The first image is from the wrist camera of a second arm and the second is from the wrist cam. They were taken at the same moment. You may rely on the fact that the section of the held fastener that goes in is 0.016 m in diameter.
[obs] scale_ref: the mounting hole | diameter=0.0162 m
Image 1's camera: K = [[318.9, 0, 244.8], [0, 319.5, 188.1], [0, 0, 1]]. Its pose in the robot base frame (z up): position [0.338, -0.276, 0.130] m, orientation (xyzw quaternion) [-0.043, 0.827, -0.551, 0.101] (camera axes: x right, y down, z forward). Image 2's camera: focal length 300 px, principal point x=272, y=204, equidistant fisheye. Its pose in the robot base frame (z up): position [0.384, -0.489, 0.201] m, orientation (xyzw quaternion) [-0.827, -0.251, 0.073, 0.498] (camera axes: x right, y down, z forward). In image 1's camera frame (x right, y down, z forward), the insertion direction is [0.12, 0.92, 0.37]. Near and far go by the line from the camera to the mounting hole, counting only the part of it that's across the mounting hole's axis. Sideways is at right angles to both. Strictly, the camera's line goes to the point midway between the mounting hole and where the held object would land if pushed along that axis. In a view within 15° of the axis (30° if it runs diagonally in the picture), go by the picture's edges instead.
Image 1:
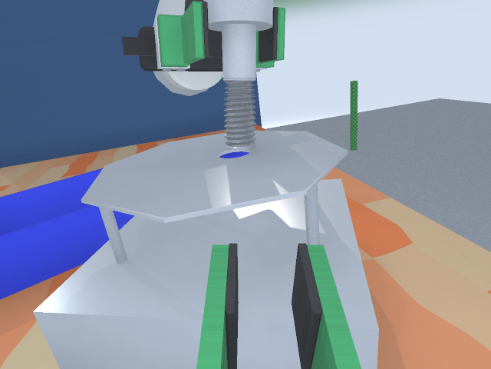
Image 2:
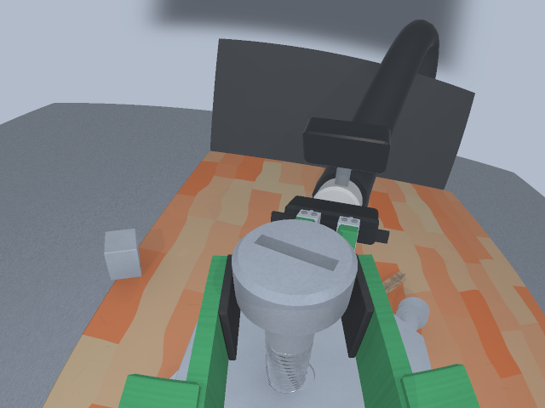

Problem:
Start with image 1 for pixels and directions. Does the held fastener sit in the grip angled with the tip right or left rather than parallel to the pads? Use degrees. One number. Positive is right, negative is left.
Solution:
0

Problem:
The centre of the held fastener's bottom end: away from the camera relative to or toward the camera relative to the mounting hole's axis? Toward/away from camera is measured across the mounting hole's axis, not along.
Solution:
Away

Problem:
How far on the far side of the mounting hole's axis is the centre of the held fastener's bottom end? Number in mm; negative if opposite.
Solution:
4

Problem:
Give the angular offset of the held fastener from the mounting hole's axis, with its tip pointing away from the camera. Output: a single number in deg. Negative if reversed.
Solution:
-4
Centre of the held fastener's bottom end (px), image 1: x=240, y=146
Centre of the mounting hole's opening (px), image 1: x=234, y=153
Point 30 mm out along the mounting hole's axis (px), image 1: x=225, y=90
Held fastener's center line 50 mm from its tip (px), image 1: x=239, y=37
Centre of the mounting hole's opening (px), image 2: x=295, y=373
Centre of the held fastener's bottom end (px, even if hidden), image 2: x=286, y=376
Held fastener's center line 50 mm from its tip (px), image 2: x=292, y=299
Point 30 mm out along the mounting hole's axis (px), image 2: x=312, y=333
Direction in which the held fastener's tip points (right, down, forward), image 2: [0.00, 0.85, 0.52]
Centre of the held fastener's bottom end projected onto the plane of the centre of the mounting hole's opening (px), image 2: x=285, y=378
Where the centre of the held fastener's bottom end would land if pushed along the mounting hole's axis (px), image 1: x=240, y=150
